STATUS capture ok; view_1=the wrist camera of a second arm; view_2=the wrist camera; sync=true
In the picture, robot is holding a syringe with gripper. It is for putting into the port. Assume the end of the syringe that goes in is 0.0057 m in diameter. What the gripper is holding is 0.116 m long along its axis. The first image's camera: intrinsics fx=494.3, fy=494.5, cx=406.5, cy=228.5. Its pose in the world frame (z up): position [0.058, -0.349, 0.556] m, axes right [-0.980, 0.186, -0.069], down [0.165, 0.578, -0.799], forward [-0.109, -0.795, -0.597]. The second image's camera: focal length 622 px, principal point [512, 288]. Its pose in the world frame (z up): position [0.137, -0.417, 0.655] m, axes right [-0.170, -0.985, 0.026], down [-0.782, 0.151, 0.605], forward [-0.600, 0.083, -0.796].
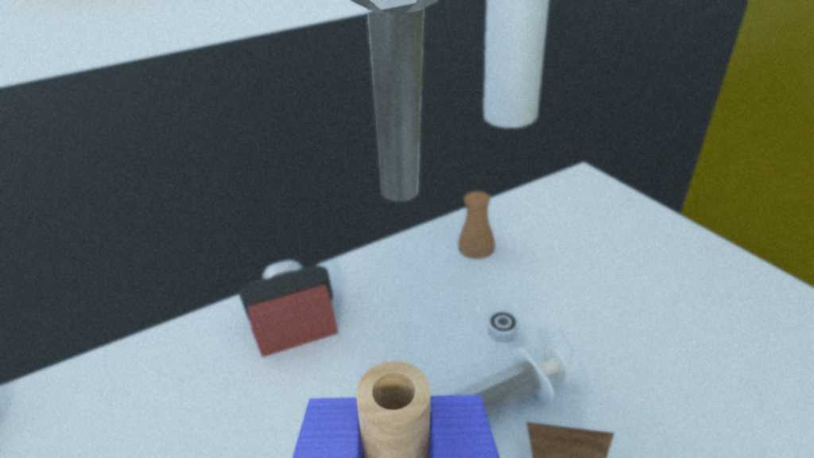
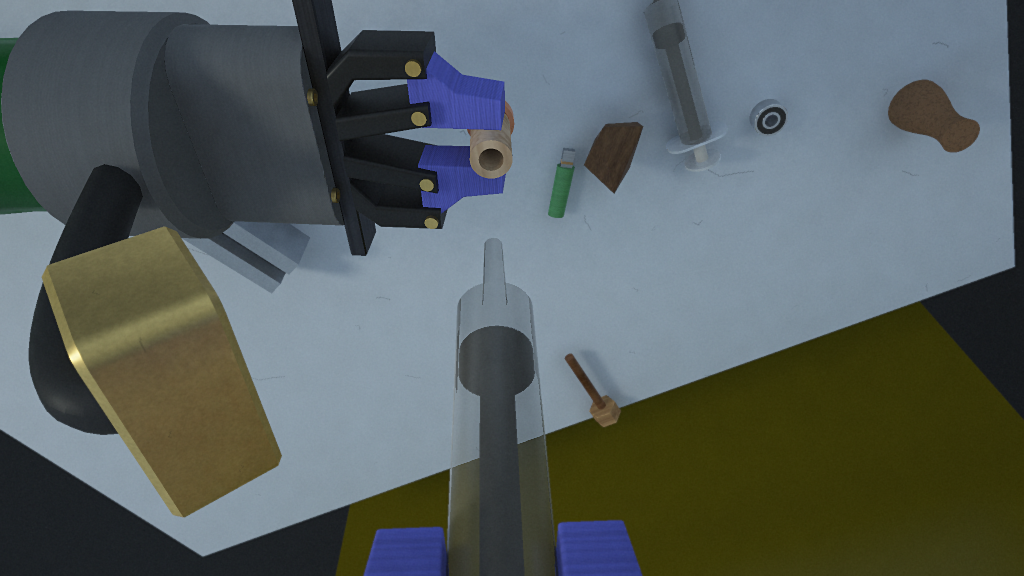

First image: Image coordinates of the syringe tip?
[399, 191]

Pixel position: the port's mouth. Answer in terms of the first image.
[393, 390]

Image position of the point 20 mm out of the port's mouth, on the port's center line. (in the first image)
[389, 308]

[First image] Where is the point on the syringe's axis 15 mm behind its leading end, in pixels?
[397, 72]

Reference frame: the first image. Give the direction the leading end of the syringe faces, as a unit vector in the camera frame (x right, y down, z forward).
[0.01, 0.81, 0.59]

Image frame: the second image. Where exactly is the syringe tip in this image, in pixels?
[493, 245]

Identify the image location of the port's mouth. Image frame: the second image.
[491, 159]

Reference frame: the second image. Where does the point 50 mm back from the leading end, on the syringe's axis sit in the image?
[497, 400]

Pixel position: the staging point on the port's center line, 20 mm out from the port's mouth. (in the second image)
[492, 195]

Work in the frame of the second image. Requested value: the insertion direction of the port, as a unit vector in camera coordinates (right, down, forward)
[-0.04, -0.65, 0.76]

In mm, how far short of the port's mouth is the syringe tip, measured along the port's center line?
40.5 mm

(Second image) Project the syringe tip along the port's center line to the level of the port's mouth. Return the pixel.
[491, 165]

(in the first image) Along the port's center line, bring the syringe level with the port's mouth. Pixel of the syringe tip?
[404, 390]
